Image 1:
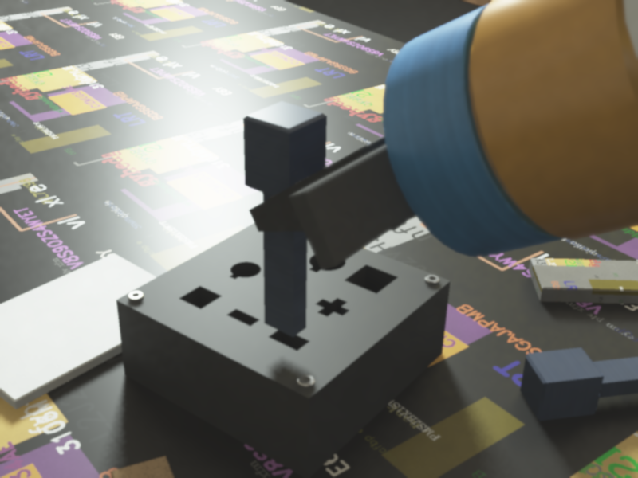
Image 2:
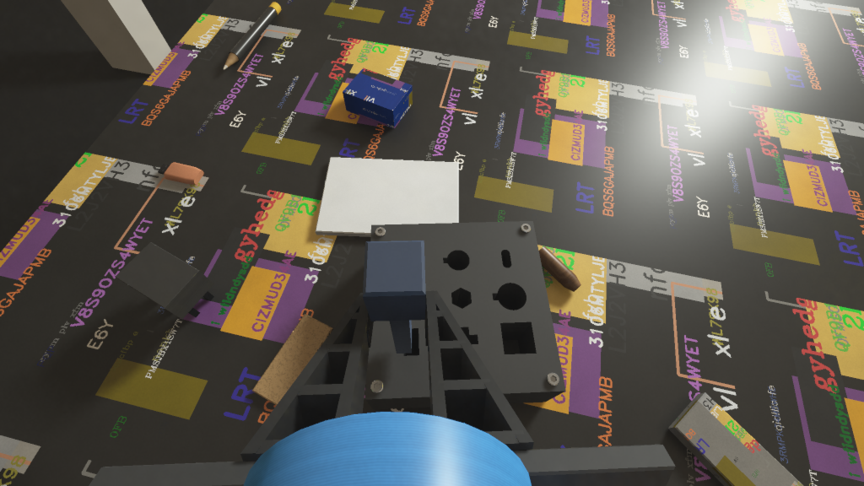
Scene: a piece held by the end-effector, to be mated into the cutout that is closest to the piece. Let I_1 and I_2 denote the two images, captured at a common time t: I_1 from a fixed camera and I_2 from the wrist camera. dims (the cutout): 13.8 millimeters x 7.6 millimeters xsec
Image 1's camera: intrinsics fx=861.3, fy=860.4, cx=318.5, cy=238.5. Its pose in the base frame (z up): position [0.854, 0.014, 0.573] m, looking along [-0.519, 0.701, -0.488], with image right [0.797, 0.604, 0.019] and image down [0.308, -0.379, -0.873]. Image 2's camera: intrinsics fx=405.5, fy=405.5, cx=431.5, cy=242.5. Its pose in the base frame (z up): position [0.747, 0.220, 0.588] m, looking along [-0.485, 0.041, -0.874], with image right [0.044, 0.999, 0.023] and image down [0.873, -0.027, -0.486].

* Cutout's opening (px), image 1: (289, 339)
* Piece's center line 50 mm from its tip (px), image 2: (399, 302)
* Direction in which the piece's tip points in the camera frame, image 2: [-0.02, 0.49, 0.87]
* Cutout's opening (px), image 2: (411, 341)
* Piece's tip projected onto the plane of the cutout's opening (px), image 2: (404, 343)
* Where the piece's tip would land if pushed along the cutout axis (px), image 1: (285, 344)
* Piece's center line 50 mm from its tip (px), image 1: (285, 203)
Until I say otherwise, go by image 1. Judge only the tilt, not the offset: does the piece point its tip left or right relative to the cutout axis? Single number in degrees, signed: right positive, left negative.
0
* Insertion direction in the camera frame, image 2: [-0.02, 0.49, 0.87]
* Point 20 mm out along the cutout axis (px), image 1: (289, 293)
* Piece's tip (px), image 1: (285, 326)
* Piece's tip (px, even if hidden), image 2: (404, 339)
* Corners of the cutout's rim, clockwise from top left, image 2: (403, 328), (418, 328), (419, 355), (403, 355)
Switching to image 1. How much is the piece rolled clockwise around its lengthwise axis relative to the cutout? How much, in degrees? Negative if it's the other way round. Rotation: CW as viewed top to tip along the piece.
0
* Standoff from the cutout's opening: 8 mm
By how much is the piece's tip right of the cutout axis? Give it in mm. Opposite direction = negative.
-1
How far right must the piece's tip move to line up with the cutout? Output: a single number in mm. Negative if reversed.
1
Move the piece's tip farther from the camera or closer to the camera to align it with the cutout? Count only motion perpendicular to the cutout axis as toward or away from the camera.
Farther
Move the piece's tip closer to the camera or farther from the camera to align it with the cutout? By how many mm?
Farther, 3 mm
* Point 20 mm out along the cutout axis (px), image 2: (410, 329)
